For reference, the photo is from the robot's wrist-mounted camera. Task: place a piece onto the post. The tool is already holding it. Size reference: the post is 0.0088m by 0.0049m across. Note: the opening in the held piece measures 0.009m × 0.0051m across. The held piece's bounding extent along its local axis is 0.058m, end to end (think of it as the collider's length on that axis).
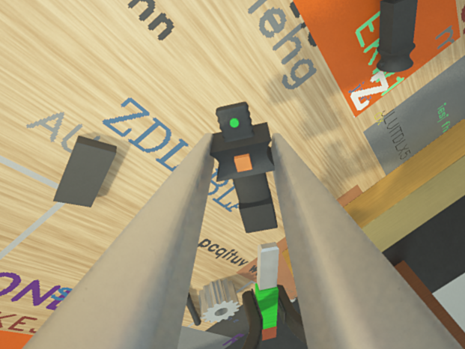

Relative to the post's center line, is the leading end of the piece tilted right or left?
right

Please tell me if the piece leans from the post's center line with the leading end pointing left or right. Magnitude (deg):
right, 12°

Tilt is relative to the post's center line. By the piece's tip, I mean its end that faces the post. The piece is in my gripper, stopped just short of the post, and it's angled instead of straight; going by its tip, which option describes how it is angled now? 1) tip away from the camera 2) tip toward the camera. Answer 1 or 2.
1

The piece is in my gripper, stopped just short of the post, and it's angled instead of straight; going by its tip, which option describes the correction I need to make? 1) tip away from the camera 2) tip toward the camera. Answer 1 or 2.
2

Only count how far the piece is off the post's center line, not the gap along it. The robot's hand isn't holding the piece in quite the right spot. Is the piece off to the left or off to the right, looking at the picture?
It's off to the left.

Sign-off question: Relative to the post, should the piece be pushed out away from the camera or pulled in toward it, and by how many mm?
In toward the camera, 3.2 mm

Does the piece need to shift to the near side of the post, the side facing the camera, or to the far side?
near

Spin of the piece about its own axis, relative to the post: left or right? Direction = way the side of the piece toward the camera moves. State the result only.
left
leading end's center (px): (261, 222)
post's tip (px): (268, 245)
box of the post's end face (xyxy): [260, 241, 276, 249]
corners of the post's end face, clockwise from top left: (260, 244), (274, 241), (276, 246), (262, 249)
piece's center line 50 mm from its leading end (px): (236, 125)
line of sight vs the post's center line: 48°
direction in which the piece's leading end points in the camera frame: [0.22, 0.88, 0.42]
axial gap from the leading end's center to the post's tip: 10.0 mm
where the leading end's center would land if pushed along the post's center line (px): (260, 240)
